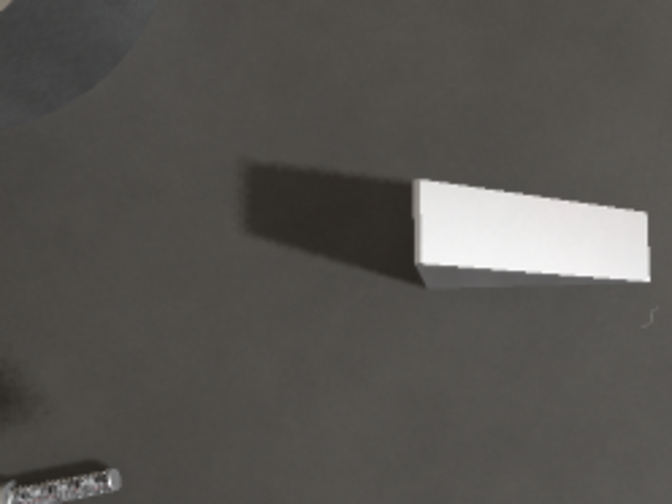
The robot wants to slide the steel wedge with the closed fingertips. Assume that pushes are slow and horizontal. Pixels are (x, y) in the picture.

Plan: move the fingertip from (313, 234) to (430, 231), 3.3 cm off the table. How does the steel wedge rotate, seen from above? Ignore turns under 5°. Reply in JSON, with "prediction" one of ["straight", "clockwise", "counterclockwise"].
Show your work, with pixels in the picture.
In the picture, it goes mostly right.
The center of mass is at (506, 242). Projected to the push's height, it's at (507, 229).
The push's line passes through the center of mass.
Pushing right, through the center of mass, slides it with almost no turn.
Answer: {"prediction": "straight"}
